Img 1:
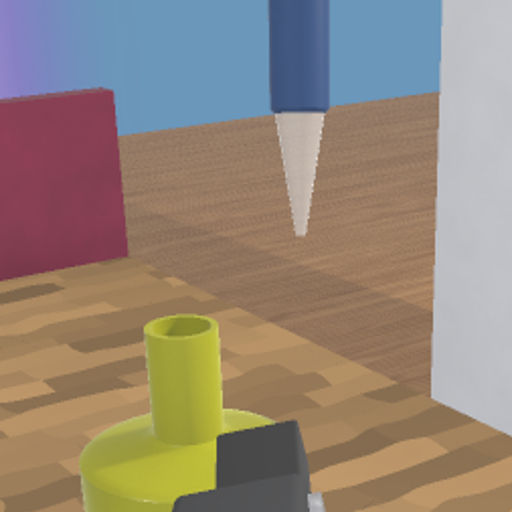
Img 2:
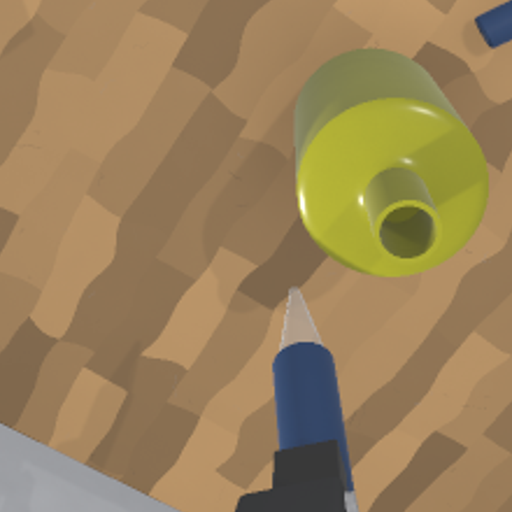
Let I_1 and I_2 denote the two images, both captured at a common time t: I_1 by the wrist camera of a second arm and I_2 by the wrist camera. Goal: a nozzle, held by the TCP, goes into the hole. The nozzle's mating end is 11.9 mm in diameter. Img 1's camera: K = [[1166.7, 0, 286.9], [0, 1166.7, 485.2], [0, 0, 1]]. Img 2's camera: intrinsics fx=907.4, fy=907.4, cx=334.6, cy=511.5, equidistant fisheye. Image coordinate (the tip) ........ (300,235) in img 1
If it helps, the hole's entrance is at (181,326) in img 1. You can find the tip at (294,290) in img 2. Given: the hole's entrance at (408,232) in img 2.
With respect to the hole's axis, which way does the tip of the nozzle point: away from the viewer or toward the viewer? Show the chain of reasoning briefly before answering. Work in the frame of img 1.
If it were straight, the nozzle would be seen about 75° from end-on
It's seen about 86° from end-on
Its rear end leans 86 - 75 = 11° away from the viewer, so its tip points toward the viewer
Answer: Toward
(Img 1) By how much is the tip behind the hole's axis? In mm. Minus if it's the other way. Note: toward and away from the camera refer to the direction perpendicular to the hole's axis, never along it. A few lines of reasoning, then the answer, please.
Img 1: tip at (300,235), hole at (181,326)
Img 2: tip at (294,290), hole at (408,232)
Let g be the gap along the axis, d the offset away from img 1's camera, and s the offset to the right in img 1
s ≈ 31.6 mm
In img 1 it looks 20.6 mm out along the axis: 0.95 g + 0.32 d - 0.02 s = 20.6
In img 2 it looks 5.2 mm out along the axis: 0.39 g + 0.92 d + 0.08 s = 5.2
Solving: g = 24.9 mm, d = -7.7 mm
Answer: -7.7
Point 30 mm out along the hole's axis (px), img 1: (173,212)
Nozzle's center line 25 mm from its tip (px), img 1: (299,130)
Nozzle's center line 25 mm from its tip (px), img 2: (301,352)
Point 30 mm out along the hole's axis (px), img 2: (422,276)
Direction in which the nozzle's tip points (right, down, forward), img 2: [-0.10, -0.76, 0.64]
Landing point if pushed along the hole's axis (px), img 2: (293,253)
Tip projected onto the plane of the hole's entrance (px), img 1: (302,331)
